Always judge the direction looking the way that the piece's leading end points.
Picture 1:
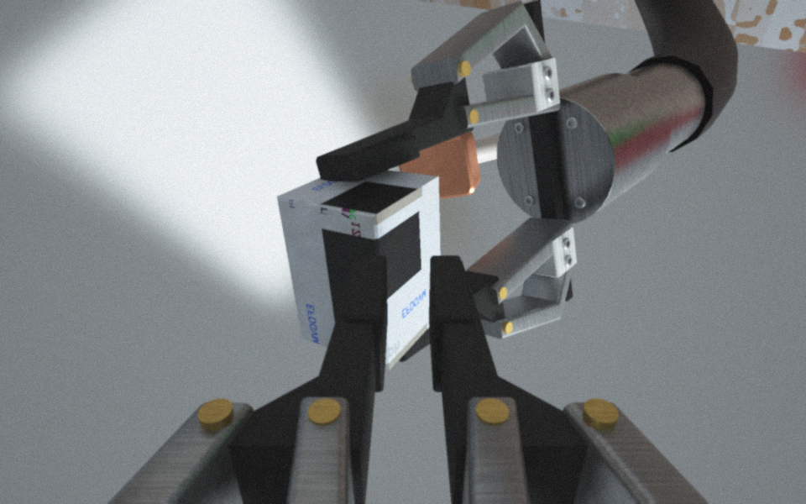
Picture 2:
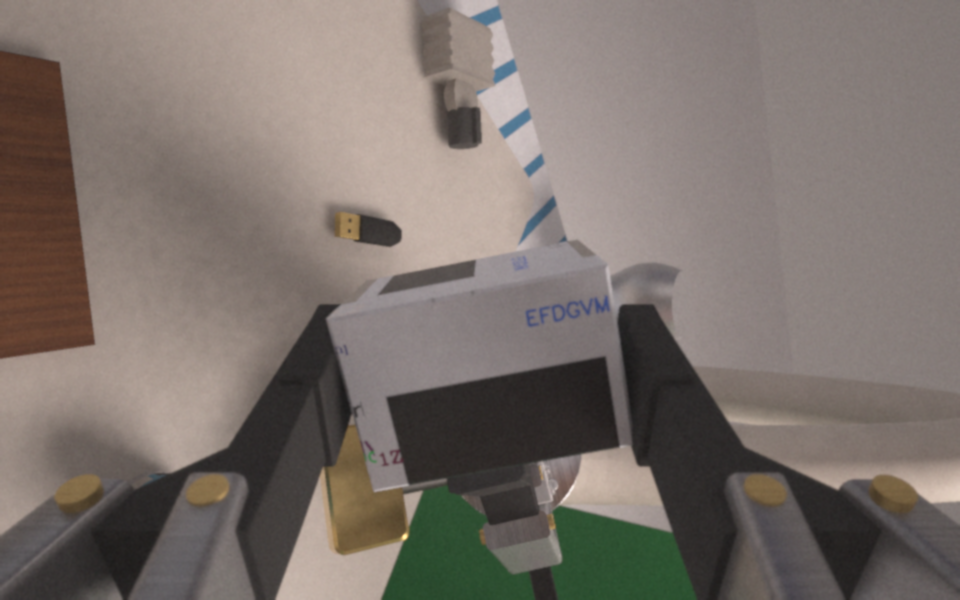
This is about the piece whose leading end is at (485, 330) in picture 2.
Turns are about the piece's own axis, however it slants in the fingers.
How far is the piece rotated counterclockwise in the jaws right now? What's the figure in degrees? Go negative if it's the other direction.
11.2
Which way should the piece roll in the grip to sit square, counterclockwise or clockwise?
clockwise
